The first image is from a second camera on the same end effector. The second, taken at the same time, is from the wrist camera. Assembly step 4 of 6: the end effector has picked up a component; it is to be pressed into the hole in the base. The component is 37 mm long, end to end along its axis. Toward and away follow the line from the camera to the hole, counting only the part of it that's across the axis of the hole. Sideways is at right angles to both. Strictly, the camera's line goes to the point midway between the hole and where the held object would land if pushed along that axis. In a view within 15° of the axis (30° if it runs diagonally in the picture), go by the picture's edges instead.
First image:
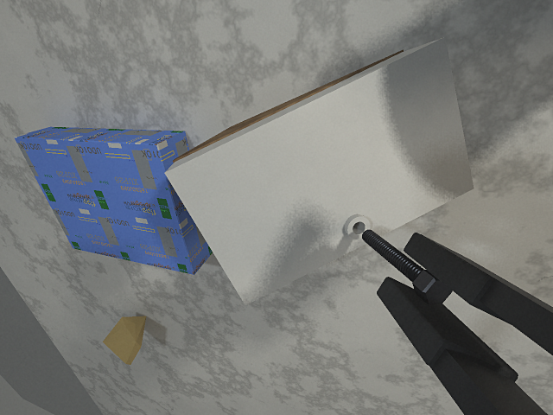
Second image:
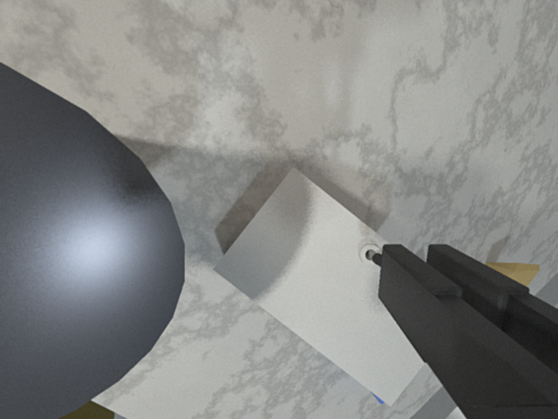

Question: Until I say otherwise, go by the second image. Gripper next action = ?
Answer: It's lined up and straight, so guide it straight in.
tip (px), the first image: (367, 235)
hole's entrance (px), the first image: (358, 228)
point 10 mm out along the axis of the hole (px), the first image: (371, 238)
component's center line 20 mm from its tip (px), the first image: (399, 260)
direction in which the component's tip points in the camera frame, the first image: [-0.19, -0.30, 0.94]
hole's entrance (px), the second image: (370, 255)
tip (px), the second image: (377, 258)
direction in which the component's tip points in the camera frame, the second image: [-0.02, -0.02, 1.00]
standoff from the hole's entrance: 7.2 mm
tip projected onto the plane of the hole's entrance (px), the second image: (371, 255)
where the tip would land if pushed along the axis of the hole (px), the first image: (358, 228)
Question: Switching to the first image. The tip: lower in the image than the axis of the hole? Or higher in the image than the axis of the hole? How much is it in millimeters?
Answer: 0.1 mm lower
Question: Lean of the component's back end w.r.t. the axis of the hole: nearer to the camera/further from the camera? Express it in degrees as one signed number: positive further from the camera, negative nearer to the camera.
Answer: 0
